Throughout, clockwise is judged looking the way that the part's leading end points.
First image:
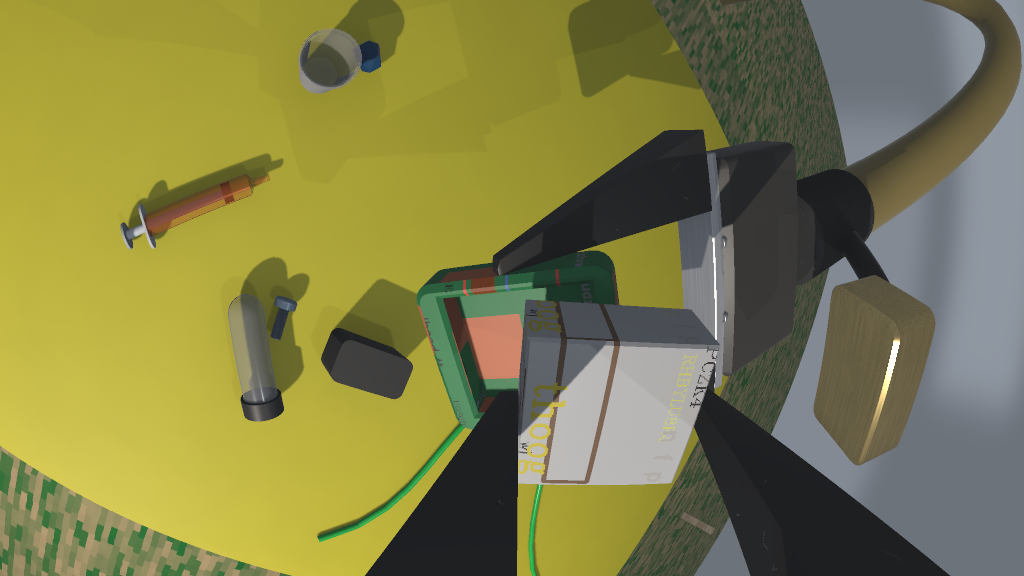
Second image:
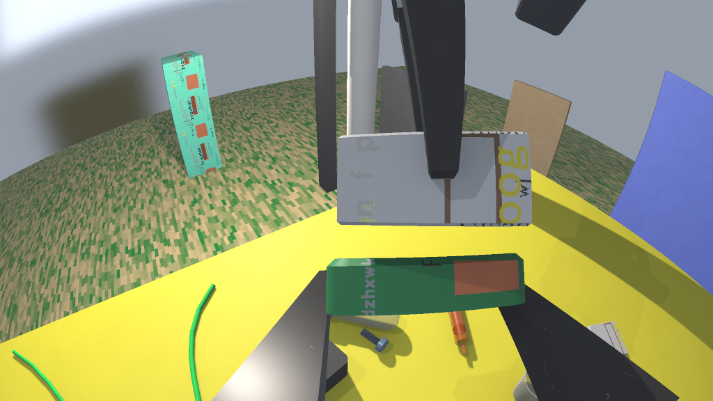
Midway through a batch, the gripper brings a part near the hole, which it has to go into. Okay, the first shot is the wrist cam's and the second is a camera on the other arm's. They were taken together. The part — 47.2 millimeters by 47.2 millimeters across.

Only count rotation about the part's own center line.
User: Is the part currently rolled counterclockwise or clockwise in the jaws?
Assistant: clockwise
